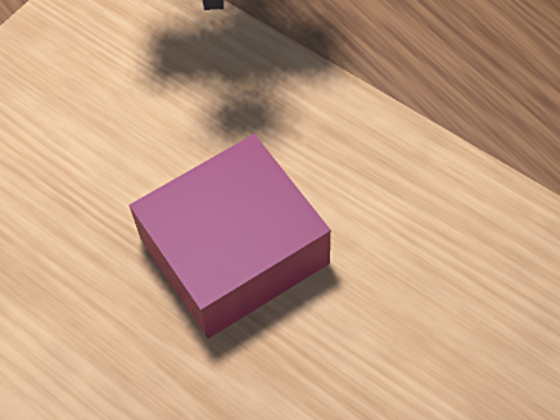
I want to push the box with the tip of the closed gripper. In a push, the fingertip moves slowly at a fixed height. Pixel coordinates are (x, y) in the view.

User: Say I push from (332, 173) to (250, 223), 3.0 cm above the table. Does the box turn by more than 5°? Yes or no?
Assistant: No
